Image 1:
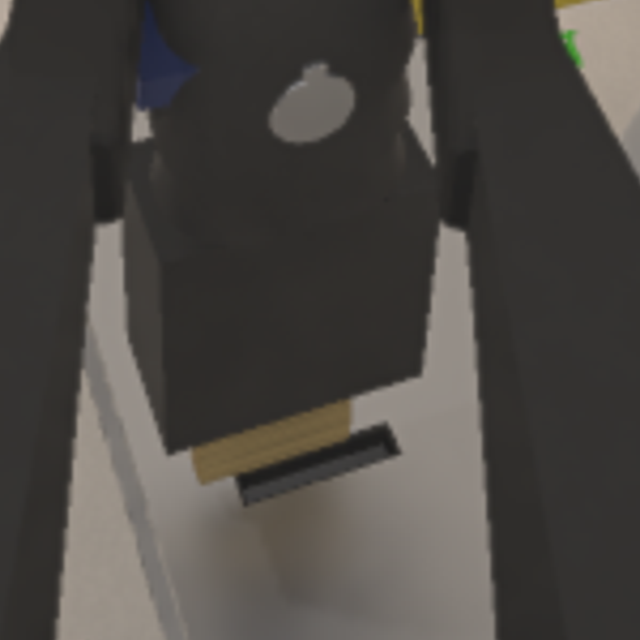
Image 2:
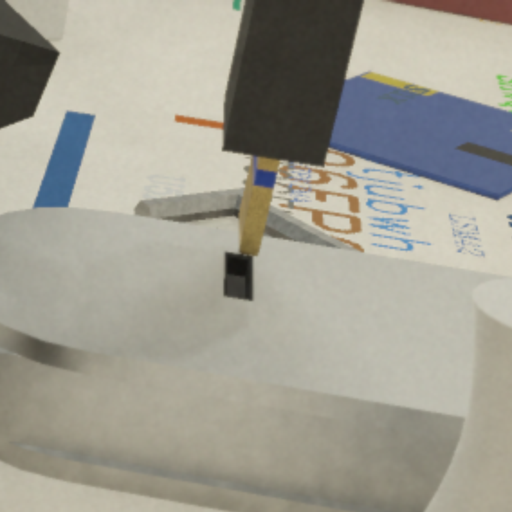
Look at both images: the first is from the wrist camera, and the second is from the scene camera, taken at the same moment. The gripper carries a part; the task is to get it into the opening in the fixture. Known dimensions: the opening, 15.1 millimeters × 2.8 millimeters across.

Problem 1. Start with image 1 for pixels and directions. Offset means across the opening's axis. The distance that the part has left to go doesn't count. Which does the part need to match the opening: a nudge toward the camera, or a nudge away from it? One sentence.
It needs a nudge away from the camera.
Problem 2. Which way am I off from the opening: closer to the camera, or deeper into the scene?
Closer to the camera.
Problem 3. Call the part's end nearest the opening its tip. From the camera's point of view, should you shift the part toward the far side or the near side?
The far side
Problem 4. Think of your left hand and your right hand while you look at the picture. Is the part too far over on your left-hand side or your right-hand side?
It's too far over on the left-hand side.
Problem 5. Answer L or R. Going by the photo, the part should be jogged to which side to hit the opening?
R
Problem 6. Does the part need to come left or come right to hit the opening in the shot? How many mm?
Right, 4.5 mm
